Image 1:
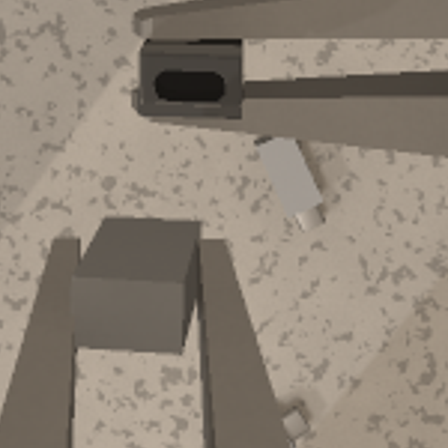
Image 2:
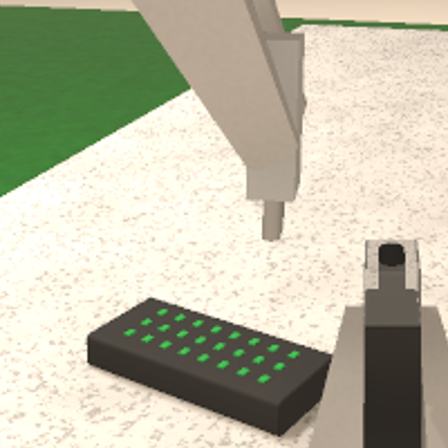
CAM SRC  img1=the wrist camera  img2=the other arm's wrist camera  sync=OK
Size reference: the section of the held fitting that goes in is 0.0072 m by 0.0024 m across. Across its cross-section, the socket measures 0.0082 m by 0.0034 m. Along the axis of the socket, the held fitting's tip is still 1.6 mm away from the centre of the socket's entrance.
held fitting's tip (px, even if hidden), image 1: (158, 233)
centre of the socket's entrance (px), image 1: (189, 86)
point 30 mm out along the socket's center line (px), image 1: (174, 154)
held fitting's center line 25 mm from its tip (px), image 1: (128, 310)
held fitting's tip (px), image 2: (272, 233)
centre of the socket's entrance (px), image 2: (391, 254)
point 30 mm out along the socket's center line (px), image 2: (392, 25)
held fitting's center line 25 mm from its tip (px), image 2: (278, 46)
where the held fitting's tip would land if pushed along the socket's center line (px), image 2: (273, 245)
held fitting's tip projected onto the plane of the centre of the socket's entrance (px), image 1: (159, 228)
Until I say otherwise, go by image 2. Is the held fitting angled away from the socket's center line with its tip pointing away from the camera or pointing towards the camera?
towards
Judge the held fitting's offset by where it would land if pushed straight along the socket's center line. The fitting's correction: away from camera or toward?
Toward the camera.
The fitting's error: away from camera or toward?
Away from the camera.
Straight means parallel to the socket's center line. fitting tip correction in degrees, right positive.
2
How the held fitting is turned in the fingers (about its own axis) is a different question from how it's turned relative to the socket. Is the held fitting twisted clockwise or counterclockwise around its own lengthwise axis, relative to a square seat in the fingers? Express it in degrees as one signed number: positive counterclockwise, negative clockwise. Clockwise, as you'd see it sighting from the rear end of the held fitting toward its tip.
0
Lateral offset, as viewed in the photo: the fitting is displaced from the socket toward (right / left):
Left
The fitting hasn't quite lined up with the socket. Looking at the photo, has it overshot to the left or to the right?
It has overshot to the left.
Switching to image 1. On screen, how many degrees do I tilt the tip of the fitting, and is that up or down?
2°, up
